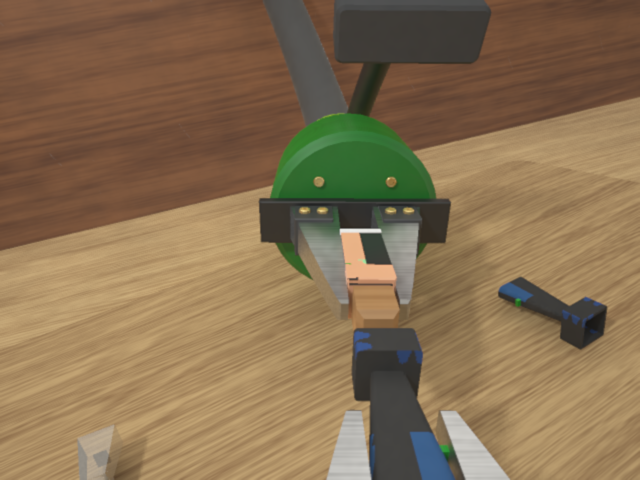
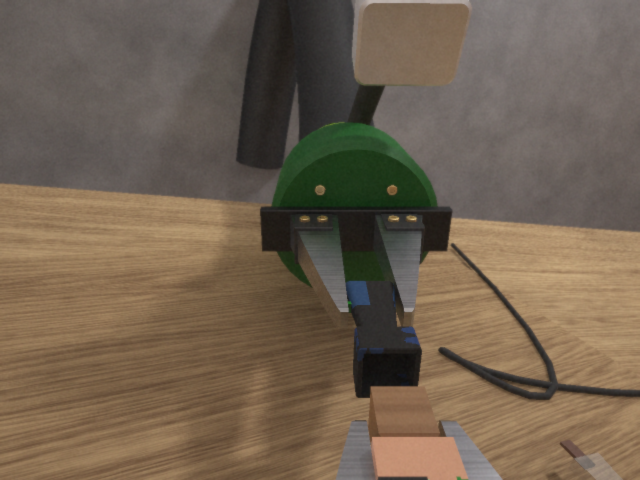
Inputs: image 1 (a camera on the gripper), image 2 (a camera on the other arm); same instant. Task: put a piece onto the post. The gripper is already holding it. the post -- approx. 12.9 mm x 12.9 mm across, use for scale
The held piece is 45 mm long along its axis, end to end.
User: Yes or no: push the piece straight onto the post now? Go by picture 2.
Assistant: Yes. It's lined up and straight, so guide it straight on.
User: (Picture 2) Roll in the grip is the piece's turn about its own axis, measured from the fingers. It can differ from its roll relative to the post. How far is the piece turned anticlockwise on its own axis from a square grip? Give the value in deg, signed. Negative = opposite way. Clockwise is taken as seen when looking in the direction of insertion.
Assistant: 0
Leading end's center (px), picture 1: [382, 352]
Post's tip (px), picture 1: [377, 331]
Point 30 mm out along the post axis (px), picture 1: [394, 407]
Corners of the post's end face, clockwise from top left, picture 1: [363, 318], [393, 318], [391, 343], [362, 342]
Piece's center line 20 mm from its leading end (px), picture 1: [394, 406]
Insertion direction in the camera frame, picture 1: [0.00, -0.40, 0.92]
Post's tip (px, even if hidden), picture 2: [394, 401]
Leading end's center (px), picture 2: [388, 374]
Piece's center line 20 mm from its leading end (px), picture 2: [378, 330]
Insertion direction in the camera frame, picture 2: [0.00, 0.38, -0.92]
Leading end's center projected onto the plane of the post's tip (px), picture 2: [394, 401]
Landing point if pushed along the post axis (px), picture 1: [377, 331]
